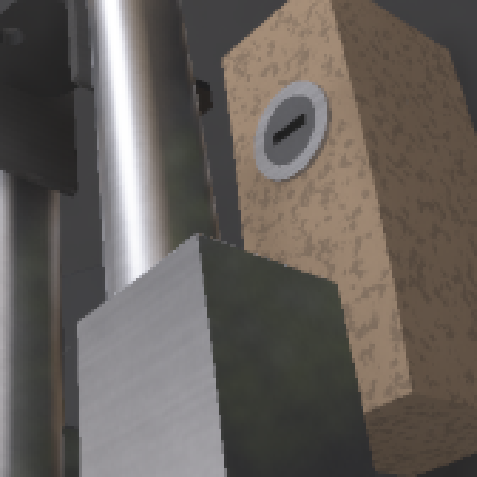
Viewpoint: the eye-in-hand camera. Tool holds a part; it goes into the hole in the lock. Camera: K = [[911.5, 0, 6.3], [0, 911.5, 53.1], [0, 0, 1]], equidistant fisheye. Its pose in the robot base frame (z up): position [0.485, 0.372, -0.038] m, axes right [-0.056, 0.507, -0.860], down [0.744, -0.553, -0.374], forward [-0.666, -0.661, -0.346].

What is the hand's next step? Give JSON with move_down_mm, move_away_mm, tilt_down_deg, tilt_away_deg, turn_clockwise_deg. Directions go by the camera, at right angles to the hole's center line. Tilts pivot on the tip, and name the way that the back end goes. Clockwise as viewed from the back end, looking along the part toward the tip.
{"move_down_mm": -2.6, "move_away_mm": 3.1, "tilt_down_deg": -3, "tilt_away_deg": 4, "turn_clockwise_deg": 4}
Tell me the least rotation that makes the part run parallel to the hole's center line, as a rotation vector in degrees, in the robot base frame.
[1, -5, 0]
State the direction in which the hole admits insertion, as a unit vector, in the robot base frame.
[0.00, 0.00, -1.00]
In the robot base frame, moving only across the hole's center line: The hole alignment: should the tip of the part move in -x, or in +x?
-x
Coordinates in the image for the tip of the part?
(206,106)
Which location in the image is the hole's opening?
(289,129)
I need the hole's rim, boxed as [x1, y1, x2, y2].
[272, 112, 306, 146]
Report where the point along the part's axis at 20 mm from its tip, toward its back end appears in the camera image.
(118,72)
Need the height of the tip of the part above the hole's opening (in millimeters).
22
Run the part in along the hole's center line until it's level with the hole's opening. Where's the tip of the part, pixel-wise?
(292,146)
